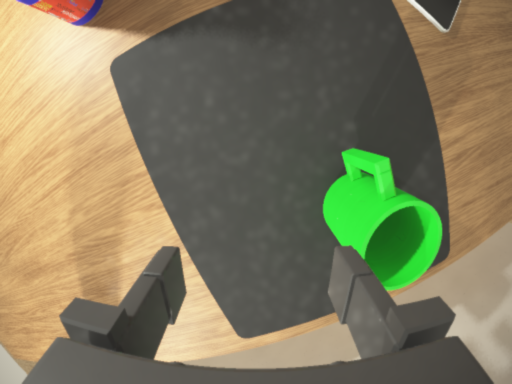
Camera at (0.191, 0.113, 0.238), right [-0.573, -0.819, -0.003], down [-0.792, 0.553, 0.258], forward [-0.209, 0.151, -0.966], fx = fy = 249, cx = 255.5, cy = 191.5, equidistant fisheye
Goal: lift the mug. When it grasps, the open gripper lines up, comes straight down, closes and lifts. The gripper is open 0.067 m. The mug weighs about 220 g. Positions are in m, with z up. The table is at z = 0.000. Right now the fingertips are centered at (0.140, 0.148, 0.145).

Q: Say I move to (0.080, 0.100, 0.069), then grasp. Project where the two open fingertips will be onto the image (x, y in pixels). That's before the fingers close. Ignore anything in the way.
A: (309, 239) and (386, 236)

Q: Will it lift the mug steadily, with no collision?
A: Yes

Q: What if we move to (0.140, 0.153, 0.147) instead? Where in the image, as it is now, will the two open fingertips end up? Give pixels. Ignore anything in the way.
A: (176, 277) and (323, 277)

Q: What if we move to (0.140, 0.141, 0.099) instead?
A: (212, 224) and (321, 224)

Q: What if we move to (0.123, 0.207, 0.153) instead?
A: (129, 340) and (247, 353)

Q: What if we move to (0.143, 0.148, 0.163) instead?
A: (167, 289) and (339, 289)
